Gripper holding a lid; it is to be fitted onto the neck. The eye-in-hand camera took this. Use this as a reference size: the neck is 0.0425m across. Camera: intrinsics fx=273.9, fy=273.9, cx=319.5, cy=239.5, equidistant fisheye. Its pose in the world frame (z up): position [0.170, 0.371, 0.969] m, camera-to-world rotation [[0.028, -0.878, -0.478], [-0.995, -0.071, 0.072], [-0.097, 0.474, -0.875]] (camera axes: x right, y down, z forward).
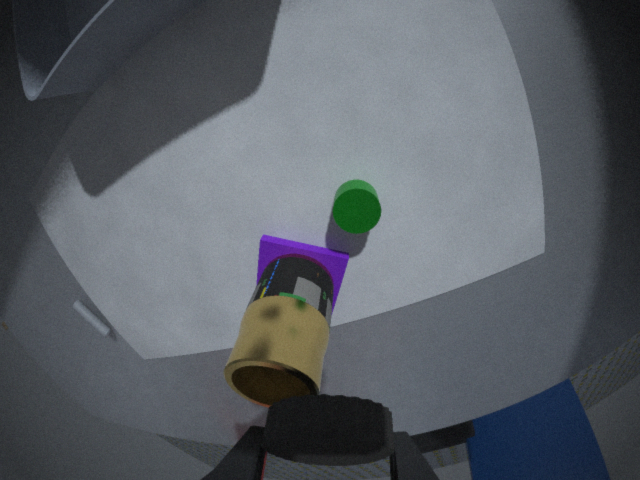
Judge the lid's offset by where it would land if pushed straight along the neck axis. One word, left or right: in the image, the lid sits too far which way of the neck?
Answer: right
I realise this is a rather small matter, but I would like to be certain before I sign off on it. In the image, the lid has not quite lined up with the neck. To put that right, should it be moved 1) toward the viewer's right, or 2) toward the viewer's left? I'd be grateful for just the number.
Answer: 2
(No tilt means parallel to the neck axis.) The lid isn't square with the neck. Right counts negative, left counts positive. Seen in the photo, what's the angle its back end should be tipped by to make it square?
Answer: 2°
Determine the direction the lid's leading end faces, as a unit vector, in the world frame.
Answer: [0.06, 0.04, -1.00]
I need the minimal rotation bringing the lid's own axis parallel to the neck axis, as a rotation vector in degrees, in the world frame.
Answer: [-2, 4, 0]
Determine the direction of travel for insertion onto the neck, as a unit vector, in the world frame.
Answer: [0.00, 0.00, -1.00]
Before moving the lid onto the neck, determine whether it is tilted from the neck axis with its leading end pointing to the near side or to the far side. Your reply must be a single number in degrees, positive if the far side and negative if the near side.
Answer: -3
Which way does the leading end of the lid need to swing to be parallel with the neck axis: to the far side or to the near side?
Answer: Far side
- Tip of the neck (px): [269, 388]
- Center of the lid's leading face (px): [329, 419]
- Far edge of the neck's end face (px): [270, 408]
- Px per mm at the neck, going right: 2.3
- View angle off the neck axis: 62 deg
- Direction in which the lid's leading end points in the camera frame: [0.06, -0.53, 0.84]
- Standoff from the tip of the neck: 11.3 mm
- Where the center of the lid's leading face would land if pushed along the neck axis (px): [331, 396]
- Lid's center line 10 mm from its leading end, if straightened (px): [327, 441]
